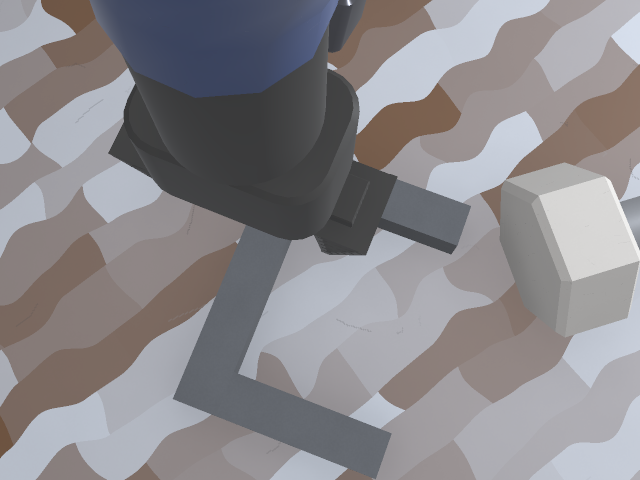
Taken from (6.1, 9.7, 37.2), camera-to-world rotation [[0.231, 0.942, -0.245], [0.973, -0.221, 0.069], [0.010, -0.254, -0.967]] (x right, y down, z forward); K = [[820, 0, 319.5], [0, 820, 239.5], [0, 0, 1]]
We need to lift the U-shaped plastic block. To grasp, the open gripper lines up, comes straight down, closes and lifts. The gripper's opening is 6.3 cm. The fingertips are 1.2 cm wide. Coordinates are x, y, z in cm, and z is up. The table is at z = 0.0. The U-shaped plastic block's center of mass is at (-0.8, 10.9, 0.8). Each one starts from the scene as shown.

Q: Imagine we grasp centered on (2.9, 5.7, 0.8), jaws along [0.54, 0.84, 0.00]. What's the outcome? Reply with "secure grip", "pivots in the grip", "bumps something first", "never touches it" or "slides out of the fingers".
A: bumps something first

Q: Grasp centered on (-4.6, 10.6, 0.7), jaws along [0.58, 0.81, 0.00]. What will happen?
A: It's held firmly, and lifts cleanly.

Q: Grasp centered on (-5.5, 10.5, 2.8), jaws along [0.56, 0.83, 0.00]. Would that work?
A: No.

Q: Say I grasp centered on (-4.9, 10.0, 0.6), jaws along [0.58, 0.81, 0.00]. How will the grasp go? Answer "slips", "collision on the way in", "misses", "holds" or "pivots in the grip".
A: holds
